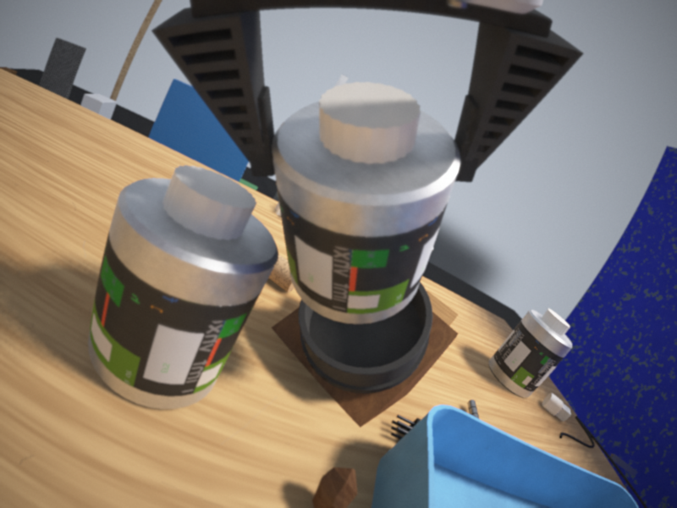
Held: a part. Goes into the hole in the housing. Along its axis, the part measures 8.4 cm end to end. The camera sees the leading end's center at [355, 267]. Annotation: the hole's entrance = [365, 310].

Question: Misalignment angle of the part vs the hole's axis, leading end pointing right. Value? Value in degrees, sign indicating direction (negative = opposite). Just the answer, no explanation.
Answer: -4

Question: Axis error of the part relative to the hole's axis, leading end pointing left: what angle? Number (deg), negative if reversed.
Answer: 4

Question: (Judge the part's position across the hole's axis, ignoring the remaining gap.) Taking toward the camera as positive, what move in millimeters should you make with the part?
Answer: 8.3 mm
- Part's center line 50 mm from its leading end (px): [363, 186]
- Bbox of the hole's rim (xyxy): [304, 261, 426, 367]
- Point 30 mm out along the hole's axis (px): [367, 278]
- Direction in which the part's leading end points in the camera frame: [0.00, 0.62, 0.79]
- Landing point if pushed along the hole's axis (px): [355, 296]
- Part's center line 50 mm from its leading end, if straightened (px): [354, 186]
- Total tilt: 4°
